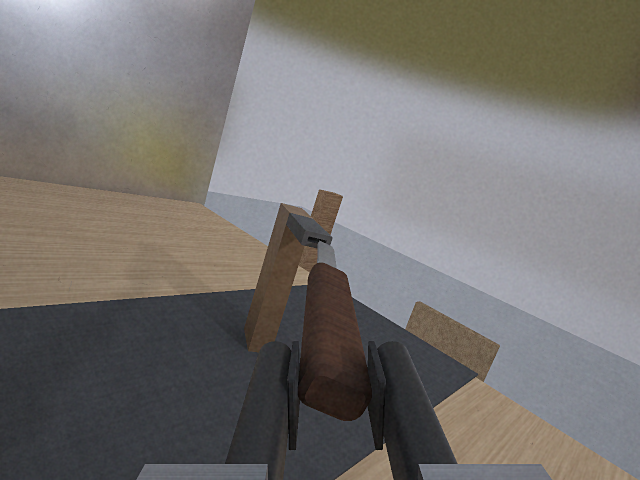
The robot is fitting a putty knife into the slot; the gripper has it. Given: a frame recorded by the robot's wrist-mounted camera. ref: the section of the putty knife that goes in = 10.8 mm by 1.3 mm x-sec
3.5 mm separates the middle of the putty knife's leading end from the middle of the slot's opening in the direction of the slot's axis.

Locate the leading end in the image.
[325, 243]
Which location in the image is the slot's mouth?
[317, 240]
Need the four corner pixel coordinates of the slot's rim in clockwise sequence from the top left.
[308, 236], [326, 240], [325, 245], [307, 241]
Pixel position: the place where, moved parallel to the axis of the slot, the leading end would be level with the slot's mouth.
[324, 242]
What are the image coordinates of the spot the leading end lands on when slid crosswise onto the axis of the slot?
[318, 242]
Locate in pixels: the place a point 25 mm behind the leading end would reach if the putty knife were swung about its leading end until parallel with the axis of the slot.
[338, 257]
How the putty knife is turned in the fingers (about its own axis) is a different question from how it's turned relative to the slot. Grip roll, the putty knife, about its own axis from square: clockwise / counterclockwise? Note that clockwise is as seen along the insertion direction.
clockwise
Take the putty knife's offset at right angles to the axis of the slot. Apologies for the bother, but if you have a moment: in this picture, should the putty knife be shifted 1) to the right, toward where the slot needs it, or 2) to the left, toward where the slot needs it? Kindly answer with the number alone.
2
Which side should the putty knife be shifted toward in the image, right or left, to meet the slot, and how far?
Left, 5 mm
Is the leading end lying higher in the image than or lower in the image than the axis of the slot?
lower
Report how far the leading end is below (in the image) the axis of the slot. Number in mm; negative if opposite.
+1
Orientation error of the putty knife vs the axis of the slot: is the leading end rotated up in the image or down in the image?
down
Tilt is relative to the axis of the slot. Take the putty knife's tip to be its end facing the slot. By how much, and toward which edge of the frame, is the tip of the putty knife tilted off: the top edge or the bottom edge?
5° toward the bottom edge
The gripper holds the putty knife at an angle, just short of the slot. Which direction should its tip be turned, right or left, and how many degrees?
Left, 16 degrees
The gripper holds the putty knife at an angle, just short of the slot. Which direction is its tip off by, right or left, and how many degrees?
Right, 16 degrees
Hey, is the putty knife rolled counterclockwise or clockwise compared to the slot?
clockwise
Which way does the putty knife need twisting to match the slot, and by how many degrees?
Counterclockwise, 8°
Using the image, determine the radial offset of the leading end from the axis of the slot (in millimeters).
5
